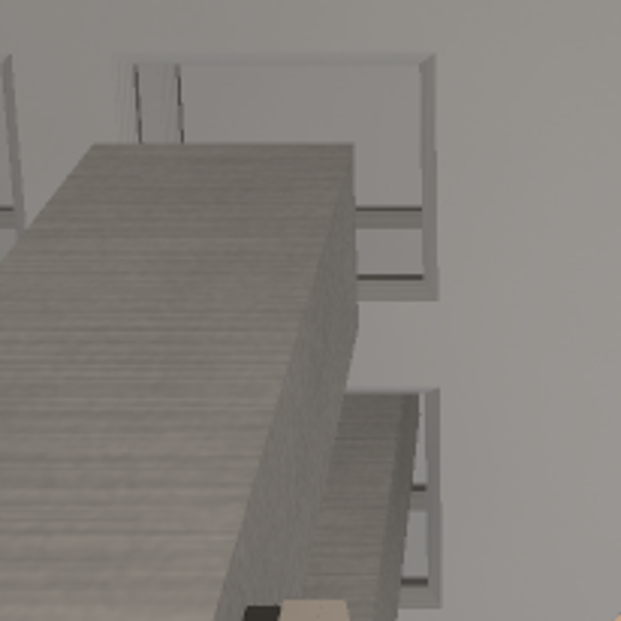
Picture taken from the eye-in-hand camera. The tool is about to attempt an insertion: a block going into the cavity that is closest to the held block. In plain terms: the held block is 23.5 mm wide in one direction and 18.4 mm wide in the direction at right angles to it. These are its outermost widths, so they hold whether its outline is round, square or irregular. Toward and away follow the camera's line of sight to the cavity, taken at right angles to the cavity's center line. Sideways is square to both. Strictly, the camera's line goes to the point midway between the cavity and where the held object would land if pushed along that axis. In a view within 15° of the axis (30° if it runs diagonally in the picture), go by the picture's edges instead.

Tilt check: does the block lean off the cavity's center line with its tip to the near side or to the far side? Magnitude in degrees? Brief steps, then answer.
If it were straight, the block would be seen about 29° from end-on
It's seen about 29° from end-on
Its rear end leans 29 - 29 = 0°
So: 0°
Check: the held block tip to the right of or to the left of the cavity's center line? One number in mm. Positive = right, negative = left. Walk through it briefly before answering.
Tip at (229, 235), cavity at (278, 179)
Gap along the axis ≈ 12.7 mm
Pushed straight in, it lands at (255, 176)
Its miss has a component of 22.6 px left
Scale that way ≈ 9.87 px/mm
Offset = 22.6 / 9.87 = 2.3 mm
So: -2.3
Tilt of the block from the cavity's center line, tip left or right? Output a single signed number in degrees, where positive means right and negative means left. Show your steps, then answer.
Tip at (229, 235)
30 mm back along its center line: (137, 437)
If it were straight, that would be at (138, 437)
The difference has a component of 0.1 px right
At about 14.45 px/mm, that's 0.1 / 14.45 = 0.0 mm
Its rear end leans asin(0.0 / 30) = 0° that way
So: 0
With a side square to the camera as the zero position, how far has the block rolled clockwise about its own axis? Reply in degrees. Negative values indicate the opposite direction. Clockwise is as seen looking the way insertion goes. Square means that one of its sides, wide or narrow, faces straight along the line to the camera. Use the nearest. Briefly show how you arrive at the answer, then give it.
Across its tip, its midline runs from (101, 235) to (356, 235)
Square to the camera, that would run from (109, 185) to (346, 283)
So it's rolled about 25° counterclockwise
So: -25
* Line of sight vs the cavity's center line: 26°
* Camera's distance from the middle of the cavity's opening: 13.7 cm
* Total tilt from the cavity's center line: 0°
